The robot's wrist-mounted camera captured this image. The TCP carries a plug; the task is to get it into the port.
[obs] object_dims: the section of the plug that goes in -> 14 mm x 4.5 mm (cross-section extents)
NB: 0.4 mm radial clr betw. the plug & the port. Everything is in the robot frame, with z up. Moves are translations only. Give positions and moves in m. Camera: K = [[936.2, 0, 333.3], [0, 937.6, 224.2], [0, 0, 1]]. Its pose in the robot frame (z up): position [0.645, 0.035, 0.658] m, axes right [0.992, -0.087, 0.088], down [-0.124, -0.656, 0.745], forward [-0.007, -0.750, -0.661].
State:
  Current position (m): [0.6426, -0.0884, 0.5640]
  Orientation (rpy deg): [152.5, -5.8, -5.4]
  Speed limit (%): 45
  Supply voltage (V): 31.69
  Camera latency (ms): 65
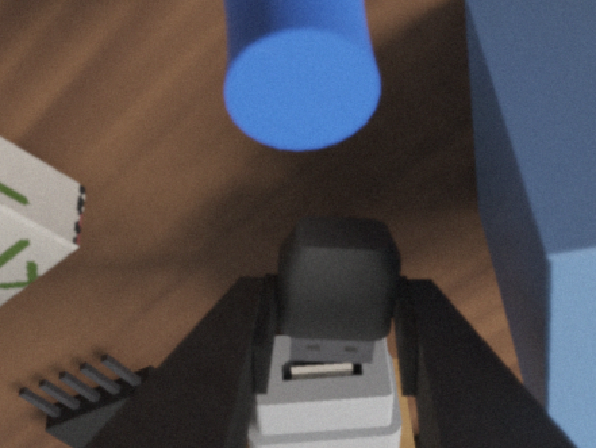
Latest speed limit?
45%
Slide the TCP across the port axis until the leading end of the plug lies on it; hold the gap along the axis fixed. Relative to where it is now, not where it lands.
[-0.0012, 0.0001, -0.0047]
